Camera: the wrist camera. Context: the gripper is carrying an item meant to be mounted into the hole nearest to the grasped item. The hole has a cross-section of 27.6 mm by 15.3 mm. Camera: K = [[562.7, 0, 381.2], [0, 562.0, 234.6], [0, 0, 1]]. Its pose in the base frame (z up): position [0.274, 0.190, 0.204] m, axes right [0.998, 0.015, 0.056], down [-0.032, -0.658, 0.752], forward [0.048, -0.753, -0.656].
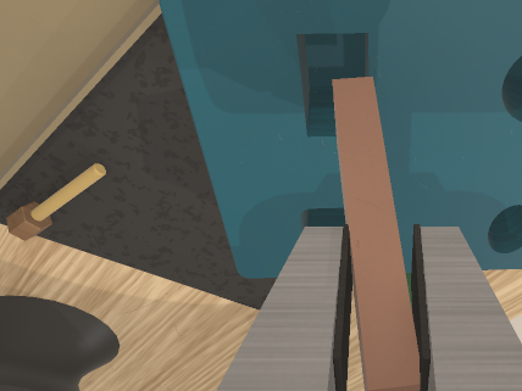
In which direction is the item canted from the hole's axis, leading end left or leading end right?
Left

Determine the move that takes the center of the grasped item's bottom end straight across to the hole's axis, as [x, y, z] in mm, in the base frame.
[-3.9, -0.6, 0.0]

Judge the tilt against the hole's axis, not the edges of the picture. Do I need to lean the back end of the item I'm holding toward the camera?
Yes.

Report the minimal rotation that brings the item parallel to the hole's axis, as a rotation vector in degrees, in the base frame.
[-11, -4, 0]

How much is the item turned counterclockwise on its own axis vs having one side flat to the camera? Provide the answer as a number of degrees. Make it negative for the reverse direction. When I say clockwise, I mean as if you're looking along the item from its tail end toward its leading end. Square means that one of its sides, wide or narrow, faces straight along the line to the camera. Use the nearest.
-4.1

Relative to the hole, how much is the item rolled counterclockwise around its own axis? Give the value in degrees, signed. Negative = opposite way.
+0.6

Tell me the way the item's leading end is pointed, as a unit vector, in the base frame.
[-0.07, 0.19, -0.98]
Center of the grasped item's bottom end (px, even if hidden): [353, 110]
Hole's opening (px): [335, 88]
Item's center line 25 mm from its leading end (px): [366, 204]
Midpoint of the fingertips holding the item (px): [381, 254]
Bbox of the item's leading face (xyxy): [336, 76, 368, 139]
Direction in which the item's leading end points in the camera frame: [-0.13, -0.86, 0.50]
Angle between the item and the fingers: 20.6°
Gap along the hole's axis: 8.9 mm
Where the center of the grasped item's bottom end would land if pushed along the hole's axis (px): [352, 86]
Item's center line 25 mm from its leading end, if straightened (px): [356, 189]
